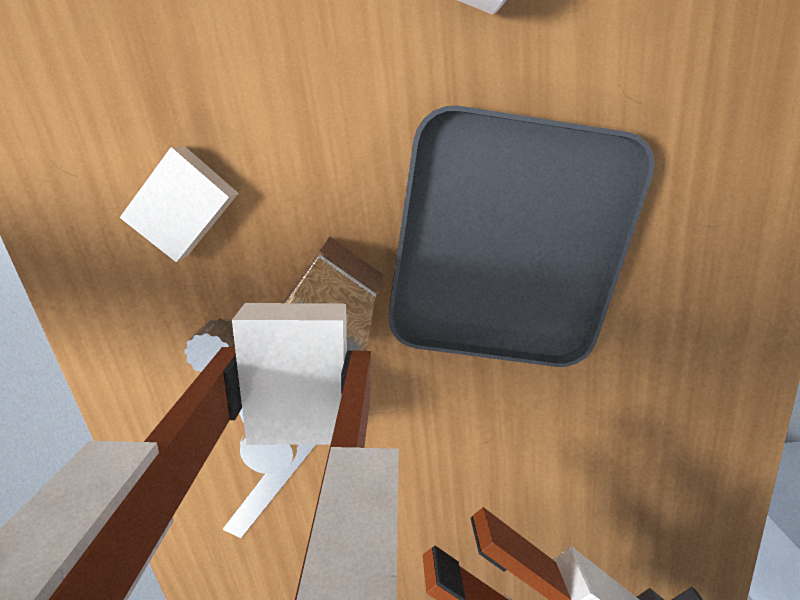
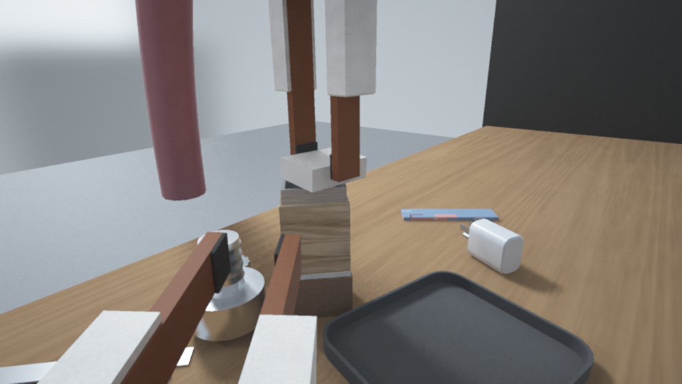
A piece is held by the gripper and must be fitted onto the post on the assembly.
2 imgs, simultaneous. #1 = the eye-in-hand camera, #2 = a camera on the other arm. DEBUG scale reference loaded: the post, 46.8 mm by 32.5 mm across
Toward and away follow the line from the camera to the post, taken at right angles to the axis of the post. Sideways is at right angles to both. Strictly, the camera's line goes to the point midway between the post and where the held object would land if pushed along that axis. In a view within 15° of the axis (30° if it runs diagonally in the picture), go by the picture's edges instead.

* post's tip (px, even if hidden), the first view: [292, 377]
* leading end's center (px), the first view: [299, 364]
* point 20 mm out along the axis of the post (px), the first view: [279, 406]
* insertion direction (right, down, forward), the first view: [0.01, -0.36, 0.93]
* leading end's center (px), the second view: [324, 178]
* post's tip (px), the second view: [312, 181]
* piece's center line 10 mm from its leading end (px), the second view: [324, 165]
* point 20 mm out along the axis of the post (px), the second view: [311, 155]
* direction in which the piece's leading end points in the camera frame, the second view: [-0.03, 0.93, 0.36]
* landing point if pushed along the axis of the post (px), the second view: [324, 180]
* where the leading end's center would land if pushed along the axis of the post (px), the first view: [300, 361]
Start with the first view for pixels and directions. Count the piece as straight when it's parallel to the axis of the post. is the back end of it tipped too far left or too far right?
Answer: right
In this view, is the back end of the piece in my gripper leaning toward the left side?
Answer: No
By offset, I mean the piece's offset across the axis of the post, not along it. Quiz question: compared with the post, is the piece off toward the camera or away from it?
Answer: Toward it
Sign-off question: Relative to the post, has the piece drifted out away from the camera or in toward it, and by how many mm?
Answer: In toward the camera, 9 mm
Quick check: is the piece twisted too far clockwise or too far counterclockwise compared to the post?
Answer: counterclockwise
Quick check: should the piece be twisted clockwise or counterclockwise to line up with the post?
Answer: clockwise
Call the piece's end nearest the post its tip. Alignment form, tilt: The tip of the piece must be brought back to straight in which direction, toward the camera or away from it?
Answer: The tip must be brought back 2° toward the camera.
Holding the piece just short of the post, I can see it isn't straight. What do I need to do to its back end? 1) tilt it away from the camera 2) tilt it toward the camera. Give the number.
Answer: 1
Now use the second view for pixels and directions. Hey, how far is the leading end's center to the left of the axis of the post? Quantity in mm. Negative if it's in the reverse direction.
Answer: -8
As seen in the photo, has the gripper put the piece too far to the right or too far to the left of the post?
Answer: It has put it too far to the right.
